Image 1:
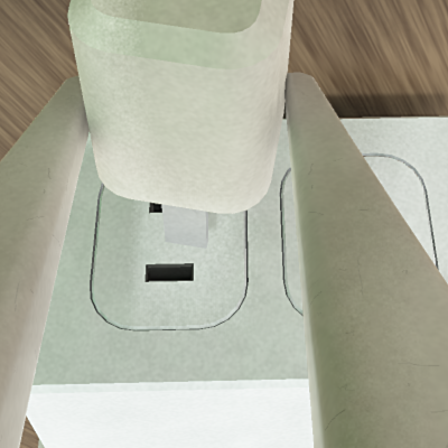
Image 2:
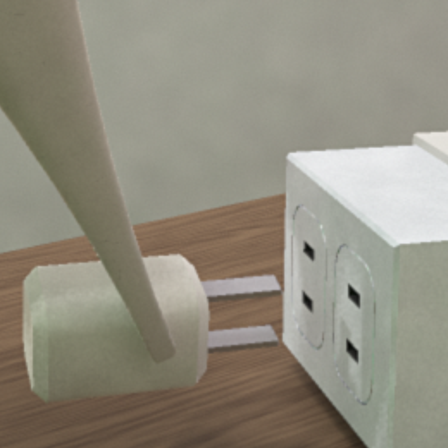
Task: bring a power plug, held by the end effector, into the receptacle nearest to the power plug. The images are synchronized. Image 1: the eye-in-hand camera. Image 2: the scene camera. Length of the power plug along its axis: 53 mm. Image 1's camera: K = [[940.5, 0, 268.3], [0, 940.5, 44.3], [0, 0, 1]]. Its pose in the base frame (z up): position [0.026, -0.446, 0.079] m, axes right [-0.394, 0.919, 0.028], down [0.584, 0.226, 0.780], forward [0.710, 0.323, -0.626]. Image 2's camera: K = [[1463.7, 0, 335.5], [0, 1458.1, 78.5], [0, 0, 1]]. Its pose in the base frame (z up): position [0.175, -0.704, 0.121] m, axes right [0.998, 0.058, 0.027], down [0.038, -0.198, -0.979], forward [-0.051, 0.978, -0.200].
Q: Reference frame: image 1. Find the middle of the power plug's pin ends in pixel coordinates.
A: (195, 205)

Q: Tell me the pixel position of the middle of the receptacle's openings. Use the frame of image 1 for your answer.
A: (170, 237)

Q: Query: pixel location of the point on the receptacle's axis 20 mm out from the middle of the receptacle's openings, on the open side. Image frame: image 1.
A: (162, 176)

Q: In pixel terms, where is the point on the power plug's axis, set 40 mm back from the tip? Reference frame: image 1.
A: (189, 39)

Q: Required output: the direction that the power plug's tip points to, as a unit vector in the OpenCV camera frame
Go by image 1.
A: [-0.04, 0.64, 0.77]

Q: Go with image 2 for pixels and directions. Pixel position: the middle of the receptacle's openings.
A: (353, 323)

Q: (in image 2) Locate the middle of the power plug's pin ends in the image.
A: (276, 310)

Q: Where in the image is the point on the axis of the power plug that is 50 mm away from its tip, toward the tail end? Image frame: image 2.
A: (43, 333)

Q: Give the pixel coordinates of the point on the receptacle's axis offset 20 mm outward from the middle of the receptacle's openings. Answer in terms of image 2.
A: (264, 332)

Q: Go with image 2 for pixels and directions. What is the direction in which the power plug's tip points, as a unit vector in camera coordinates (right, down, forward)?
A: [0.95, -0.05, 0.30]

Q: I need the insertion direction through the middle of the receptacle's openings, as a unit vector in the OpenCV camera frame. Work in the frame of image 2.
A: [0.95, -0.04, 0.32]

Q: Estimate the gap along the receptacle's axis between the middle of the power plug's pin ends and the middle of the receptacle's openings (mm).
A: 16 mm

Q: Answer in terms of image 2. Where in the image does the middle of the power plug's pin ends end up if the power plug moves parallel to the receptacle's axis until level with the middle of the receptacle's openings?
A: (345, 303)

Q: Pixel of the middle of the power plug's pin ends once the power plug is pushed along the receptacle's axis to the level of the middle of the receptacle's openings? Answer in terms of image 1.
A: (200, 252)

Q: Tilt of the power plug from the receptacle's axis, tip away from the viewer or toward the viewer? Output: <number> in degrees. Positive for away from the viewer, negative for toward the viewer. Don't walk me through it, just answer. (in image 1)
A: -1

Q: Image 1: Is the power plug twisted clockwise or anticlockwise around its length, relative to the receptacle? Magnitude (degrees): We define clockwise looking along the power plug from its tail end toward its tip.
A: clockwise, 11°

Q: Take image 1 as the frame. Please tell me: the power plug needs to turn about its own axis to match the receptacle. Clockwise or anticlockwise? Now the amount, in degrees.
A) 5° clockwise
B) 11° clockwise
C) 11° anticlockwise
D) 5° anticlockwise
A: C

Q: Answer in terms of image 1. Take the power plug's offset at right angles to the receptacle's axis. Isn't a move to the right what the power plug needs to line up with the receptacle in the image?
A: No

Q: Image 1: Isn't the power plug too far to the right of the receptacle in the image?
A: Yes

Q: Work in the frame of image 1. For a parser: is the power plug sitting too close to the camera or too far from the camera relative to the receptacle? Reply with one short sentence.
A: It is too close to the camera.

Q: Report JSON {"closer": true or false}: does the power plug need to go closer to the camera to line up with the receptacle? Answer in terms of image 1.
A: {"closer": false}

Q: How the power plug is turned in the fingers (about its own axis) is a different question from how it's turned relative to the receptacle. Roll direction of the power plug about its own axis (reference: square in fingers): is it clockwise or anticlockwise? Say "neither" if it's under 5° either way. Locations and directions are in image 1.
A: clockwise

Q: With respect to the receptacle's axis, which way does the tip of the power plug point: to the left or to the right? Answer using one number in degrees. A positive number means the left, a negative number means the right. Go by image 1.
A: +1

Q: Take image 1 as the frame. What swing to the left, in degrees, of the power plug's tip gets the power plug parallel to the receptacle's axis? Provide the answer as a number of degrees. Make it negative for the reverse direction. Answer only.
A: -1

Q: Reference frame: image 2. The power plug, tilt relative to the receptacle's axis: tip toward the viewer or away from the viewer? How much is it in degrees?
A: toward, 2°

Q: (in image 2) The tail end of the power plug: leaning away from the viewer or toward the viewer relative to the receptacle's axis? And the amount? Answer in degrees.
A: away, 2°
